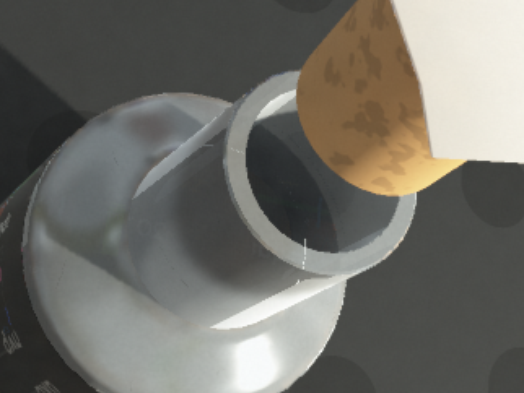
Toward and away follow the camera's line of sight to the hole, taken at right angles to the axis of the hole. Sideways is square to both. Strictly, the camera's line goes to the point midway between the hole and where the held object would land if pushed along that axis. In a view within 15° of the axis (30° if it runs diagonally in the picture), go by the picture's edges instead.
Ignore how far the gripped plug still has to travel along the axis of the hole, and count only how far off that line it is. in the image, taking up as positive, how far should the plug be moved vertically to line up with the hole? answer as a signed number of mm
-2.8 mm
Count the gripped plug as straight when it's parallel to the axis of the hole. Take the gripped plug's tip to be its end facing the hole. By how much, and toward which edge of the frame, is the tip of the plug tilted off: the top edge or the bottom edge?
5° toward the bottom edge
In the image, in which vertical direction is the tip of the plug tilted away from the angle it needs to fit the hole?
Down
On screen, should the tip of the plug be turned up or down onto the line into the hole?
up
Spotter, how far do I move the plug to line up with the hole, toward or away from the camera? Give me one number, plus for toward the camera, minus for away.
-2.7 mm
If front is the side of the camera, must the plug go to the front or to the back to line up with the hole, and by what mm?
To the back, 2.7 mm.
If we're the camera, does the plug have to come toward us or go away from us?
away from us
